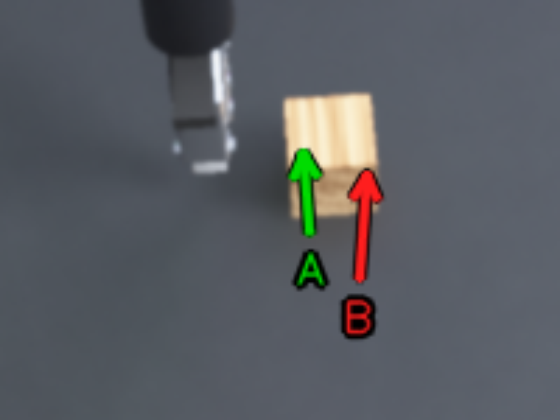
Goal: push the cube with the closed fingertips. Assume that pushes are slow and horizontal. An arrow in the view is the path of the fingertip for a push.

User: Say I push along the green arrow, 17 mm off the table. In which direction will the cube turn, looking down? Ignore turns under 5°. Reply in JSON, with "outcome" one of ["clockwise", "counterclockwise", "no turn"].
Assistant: {"outcome": "clockwise"}

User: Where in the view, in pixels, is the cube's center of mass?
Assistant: [330, 156]

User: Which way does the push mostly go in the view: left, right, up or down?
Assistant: up

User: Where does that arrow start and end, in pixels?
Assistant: From [309, 232] to [303, 153]
